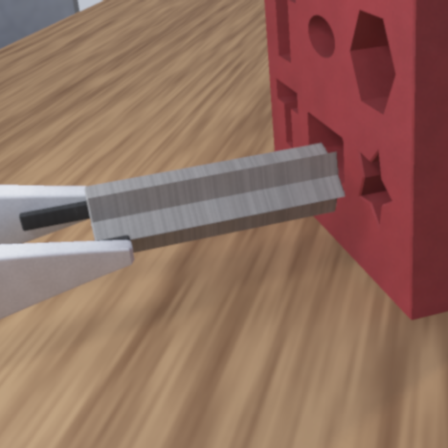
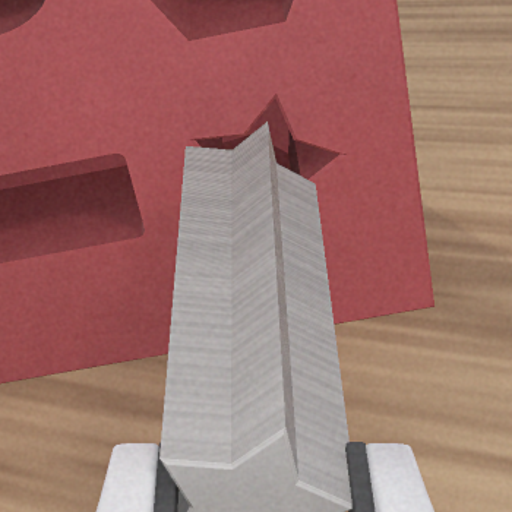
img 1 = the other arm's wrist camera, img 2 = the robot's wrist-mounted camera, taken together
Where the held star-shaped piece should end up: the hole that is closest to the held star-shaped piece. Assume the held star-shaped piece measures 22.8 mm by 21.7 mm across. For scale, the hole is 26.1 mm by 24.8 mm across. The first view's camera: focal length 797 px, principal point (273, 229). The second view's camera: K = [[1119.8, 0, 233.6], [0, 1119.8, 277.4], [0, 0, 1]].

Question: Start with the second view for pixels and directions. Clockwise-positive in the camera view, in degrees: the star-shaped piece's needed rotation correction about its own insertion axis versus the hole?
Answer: -11°
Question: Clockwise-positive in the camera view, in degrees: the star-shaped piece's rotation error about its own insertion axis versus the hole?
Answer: 11°
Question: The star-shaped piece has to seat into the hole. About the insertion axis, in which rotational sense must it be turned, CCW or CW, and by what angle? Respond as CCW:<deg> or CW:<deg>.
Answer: CCW:11
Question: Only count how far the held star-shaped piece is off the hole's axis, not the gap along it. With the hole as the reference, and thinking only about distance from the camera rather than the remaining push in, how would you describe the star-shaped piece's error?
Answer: Closer to the camera than the target
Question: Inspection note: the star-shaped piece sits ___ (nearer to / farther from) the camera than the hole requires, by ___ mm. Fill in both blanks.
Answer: Nearer to, 4.1 mm
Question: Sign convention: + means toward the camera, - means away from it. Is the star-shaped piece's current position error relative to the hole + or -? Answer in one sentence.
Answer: The error is +.
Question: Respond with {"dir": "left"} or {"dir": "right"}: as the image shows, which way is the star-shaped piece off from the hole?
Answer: {"dir": "left"}
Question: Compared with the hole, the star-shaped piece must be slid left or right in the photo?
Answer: Right
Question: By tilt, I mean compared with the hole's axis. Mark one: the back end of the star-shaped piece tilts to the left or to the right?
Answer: left
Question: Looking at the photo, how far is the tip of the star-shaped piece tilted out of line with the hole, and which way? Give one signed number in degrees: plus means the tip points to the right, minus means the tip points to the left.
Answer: 2°
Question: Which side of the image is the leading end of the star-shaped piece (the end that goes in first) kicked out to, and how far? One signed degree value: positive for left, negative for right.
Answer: -2°
